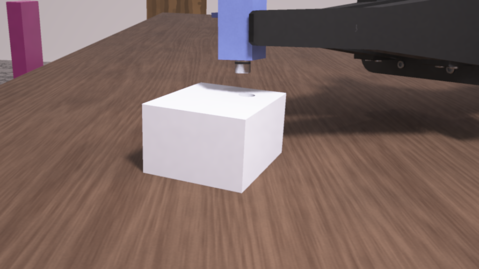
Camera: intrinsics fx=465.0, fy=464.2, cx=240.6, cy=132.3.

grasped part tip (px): x=242, y=72
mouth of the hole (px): x=246, y=95
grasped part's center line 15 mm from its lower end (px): x=242, y=38
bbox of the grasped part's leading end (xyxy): [234, 71, 250, 73]
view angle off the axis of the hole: 77.5°
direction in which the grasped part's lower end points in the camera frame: [0.00, 0.98, 0.22]
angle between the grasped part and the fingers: 90.0°
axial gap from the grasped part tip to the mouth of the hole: 9 mm
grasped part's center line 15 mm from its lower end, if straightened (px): x=244, y=38
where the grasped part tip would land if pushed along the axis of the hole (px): x=241, y=93
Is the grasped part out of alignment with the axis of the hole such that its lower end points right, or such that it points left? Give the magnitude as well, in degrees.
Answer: 2.5° right
